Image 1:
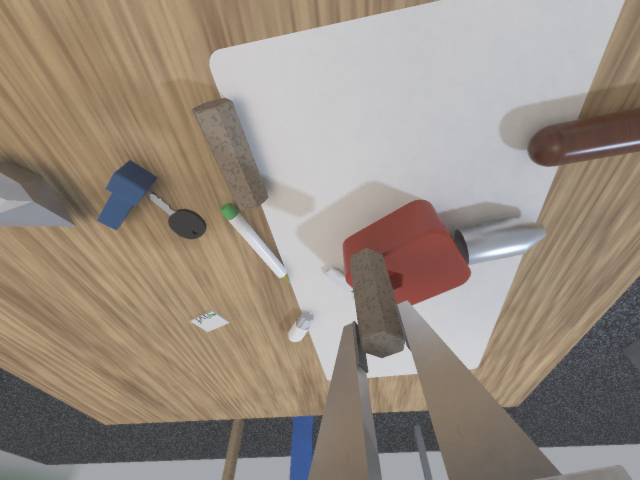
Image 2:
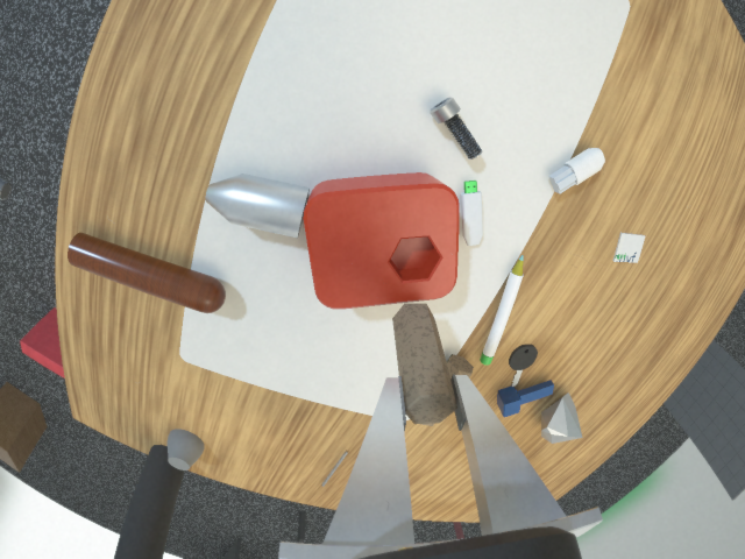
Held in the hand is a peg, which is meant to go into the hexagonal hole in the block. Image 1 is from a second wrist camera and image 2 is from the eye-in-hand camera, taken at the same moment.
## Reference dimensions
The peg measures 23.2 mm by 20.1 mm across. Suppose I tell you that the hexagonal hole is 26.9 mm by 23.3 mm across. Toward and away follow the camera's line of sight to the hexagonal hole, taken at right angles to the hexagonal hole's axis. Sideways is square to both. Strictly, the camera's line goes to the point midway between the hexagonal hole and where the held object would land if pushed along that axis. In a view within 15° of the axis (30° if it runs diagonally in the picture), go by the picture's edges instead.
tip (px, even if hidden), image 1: (366, 261)
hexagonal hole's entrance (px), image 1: (385, 283)
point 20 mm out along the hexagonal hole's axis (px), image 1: (391, 306)
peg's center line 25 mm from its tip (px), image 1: (371, 288)
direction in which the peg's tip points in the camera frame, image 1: [0.00, -0.56, 0.83]
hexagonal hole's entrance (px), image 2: (415, 260)
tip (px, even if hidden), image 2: (413, 317)
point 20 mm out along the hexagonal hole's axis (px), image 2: (424, 277)
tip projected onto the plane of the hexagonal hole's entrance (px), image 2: (412, 313)
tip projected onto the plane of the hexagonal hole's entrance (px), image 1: (365, 256)
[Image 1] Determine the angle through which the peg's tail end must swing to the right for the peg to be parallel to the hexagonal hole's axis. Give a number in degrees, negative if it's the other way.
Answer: -1
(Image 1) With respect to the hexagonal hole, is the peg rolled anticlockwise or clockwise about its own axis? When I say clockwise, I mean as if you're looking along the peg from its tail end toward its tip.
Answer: clockwise
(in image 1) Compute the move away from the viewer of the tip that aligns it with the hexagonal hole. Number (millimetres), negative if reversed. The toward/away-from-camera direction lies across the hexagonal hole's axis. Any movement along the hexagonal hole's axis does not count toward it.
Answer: 30
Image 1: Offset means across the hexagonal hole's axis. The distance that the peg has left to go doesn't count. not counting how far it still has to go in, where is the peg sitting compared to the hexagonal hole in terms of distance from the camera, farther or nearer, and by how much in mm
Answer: nearer, 30 mm
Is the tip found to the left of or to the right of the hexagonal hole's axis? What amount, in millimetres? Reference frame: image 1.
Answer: 10 mm left
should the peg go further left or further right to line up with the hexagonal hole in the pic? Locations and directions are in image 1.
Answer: further right
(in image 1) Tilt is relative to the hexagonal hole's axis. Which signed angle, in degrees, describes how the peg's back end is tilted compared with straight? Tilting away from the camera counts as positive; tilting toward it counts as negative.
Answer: -6°
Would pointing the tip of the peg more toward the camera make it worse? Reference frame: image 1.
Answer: No
